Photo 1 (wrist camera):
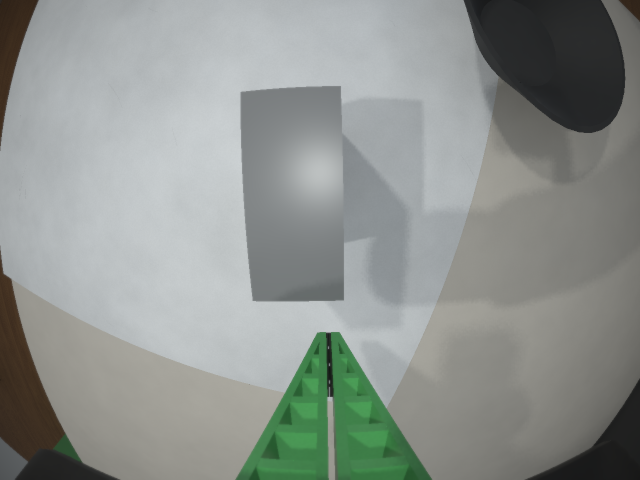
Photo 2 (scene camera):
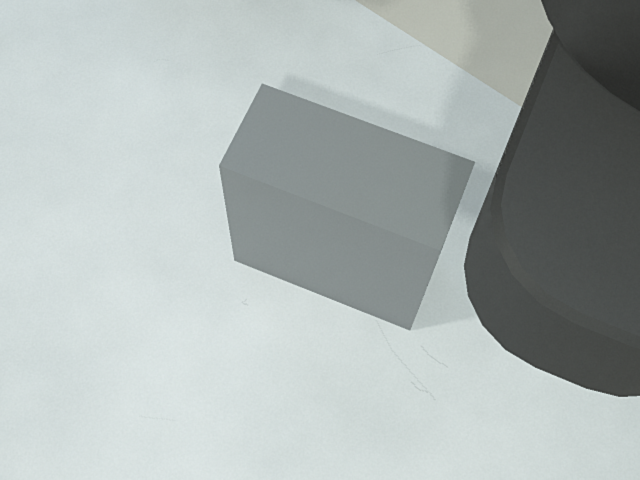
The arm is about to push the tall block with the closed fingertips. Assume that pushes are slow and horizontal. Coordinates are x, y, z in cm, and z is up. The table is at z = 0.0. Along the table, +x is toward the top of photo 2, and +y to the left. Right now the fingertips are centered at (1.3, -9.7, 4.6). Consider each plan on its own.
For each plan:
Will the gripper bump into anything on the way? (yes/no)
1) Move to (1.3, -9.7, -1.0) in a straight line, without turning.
yes
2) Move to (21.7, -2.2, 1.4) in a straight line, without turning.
yes
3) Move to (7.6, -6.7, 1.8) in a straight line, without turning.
no
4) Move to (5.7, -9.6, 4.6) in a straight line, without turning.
no
